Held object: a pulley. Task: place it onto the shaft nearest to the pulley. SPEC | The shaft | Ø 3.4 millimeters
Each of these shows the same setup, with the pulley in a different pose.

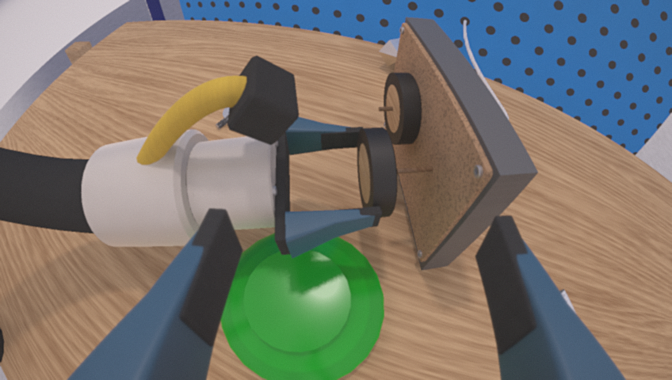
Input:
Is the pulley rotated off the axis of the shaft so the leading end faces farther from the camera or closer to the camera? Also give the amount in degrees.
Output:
0°
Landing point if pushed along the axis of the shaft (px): (397, 171)
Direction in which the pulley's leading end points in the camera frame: [0.99, -0.08, 0.06]

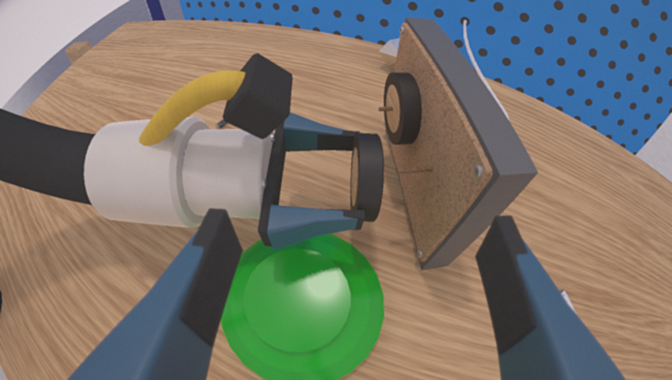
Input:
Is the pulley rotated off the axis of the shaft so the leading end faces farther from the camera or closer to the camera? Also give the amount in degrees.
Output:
2° closer
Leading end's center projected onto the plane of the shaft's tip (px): (395, 176)
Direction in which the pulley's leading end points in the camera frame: [1.00, 0.03, 0.04]

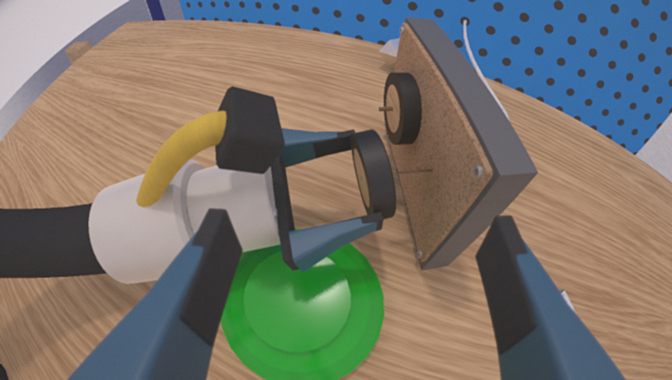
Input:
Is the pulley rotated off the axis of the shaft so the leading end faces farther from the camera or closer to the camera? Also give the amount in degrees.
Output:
2° closer
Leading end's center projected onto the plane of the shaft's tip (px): (397, 172)
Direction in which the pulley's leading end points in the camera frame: [0.97, -0.23, 0.03]
